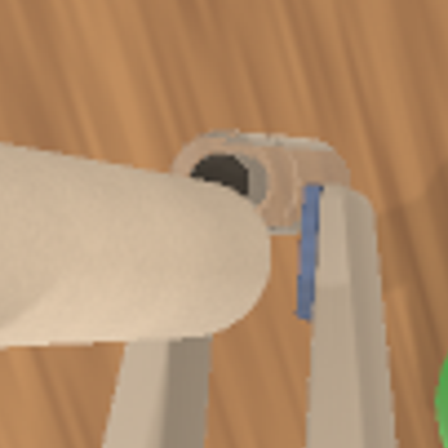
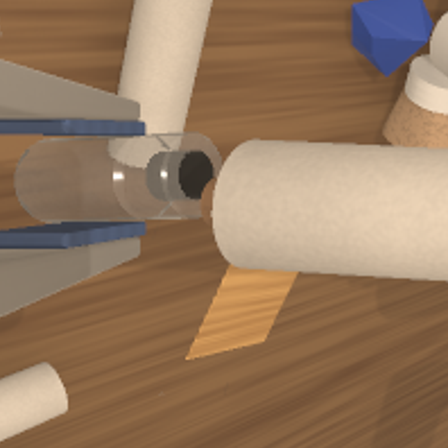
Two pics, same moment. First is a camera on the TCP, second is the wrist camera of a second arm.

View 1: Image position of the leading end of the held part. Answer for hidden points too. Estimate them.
(209, 259)

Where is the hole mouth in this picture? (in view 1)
(218, 183)

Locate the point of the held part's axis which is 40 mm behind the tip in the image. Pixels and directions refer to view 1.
(18, 247)

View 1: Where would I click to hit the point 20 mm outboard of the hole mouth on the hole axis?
(123, 180)

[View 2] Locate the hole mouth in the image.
(196, 174)

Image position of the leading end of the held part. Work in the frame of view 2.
(216, 201)

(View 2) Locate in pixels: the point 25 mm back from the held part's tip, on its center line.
(408, 212)

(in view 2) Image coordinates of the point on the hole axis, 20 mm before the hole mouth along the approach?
(332, 169)

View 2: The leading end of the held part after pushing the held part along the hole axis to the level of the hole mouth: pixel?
(151, 203)

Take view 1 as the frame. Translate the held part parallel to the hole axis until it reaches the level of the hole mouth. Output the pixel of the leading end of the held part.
(248, 257)

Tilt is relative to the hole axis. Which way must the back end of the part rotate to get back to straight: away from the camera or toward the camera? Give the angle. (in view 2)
Toward the camera, 3°

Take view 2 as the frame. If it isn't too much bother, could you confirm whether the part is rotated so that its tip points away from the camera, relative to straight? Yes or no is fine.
No

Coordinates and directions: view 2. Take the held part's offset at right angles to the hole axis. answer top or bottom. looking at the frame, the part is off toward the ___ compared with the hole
bottom

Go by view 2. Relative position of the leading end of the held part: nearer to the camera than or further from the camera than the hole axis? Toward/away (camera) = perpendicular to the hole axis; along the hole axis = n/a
nearer

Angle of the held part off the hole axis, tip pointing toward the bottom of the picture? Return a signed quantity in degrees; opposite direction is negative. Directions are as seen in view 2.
-5

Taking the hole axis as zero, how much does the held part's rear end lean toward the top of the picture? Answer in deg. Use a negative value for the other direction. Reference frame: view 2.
-5
